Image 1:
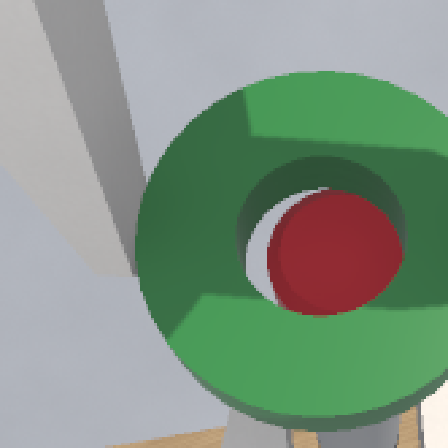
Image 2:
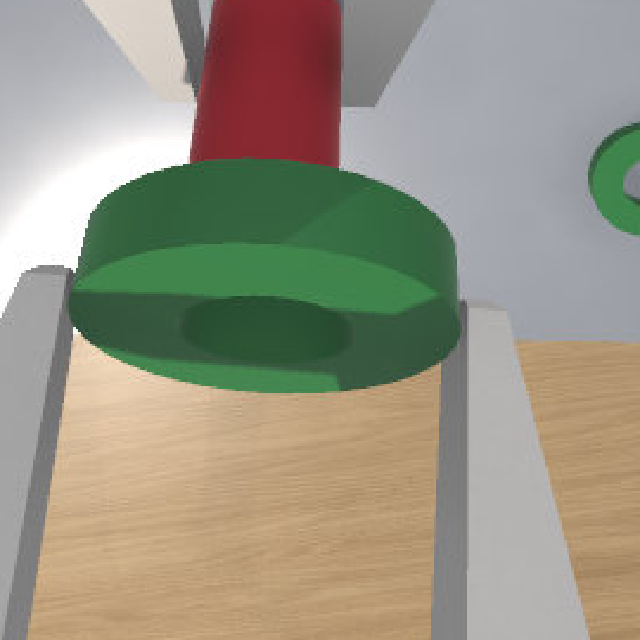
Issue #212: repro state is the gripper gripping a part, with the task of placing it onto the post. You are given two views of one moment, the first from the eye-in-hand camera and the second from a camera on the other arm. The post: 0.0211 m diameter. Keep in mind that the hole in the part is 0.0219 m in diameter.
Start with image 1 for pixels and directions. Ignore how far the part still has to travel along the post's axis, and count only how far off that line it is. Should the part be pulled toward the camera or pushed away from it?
pushed

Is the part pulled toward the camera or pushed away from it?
pulled

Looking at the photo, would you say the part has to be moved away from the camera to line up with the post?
Yes

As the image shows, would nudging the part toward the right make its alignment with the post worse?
No
